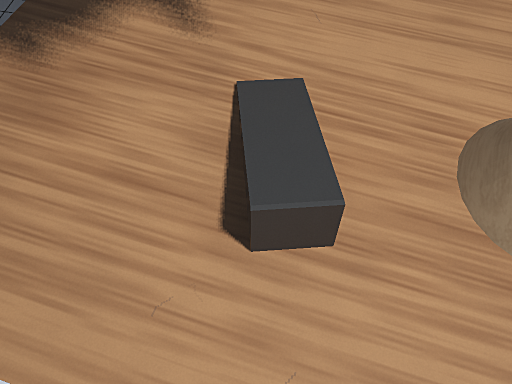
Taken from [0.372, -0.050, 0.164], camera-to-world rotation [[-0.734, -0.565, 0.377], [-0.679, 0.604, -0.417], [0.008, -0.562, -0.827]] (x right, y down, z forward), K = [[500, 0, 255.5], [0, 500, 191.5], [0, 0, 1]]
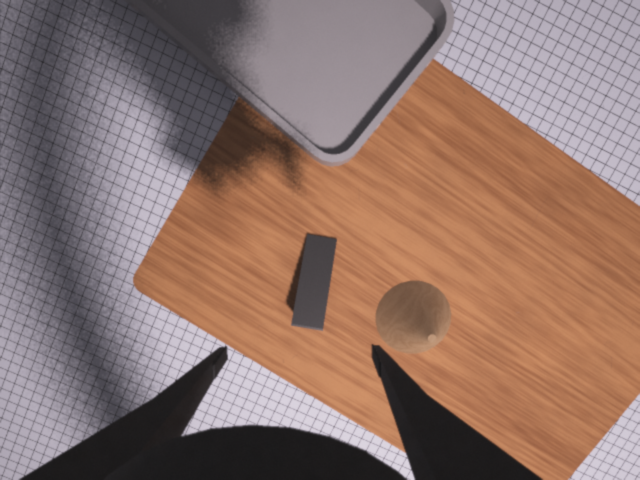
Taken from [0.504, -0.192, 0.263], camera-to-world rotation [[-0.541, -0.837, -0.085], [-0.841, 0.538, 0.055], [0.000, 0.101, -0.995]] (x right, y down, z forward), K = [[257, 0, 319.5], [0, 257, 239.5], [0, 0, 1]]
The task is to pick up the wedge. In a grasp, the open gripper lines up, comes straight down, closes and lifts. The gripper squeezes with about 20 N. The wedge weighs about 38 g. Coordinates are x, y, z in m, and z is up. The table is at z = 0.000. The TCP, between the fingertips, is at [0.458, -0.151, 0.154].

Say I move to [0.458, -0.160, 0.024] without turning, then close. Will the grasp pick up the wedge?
No.
